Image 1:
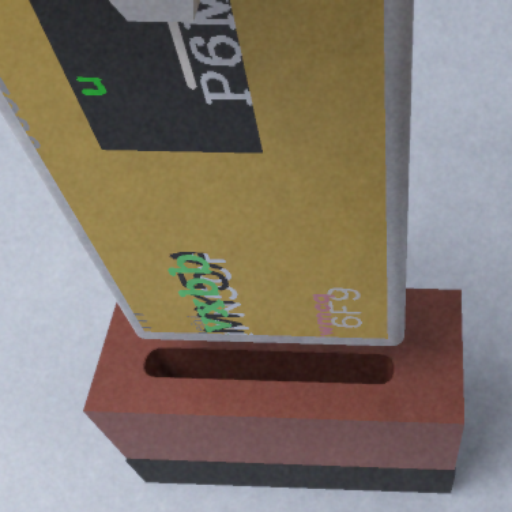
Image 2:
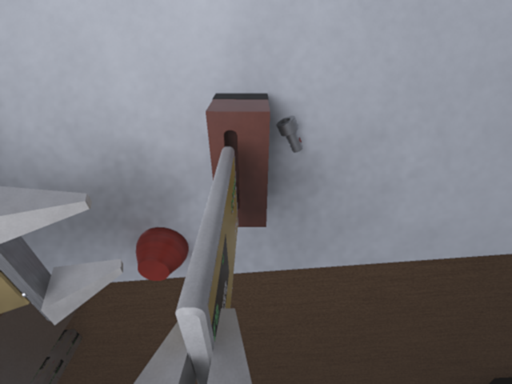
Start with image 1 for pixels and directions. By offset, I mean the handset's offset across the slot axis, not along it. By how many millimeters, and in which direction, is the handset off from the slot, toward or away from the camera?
1.3 mm toward the camera

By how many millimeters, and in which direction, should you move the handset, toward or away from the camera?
1.3 mm away from the camera

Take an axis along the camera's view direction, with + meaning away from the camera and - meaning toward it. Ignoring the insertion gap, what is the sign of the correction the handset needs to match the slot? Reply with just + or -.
+

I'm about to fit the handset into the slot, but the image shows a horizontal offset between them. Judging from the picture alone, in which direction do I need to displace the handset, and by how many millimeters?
Left, 3.2 mm.

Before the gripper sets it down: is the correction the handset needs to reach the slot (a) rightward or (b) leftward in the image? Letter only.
b
